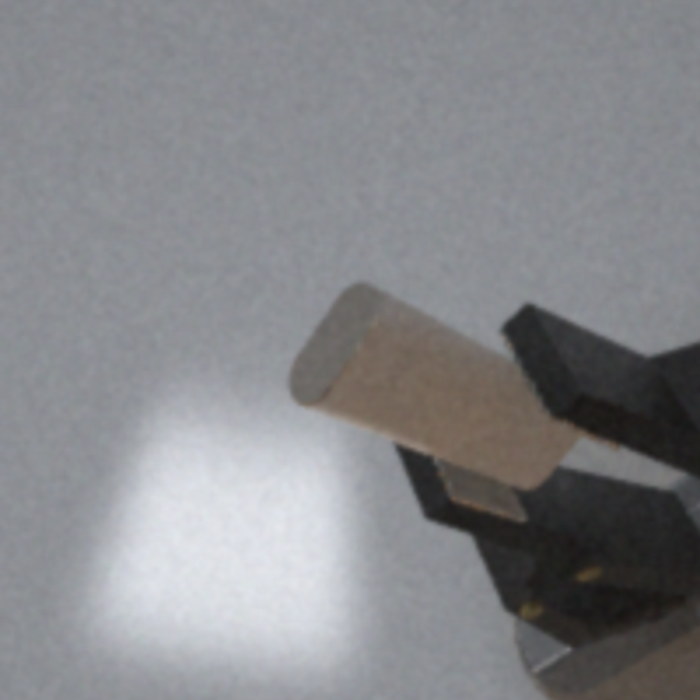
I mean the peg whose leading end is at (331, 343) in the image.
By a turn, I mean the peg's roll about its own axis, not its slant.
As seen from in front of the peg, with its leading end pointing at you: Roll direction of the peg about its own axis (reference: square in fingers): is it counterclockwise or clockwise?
Counterclockwise
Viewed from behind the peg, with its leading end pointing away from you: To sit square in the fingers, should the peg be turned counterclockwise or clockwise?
Counterclockwise
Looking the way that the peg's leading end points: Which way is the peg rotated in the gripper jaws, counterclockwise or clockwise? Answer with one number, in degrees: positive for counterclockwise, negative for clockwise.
-15
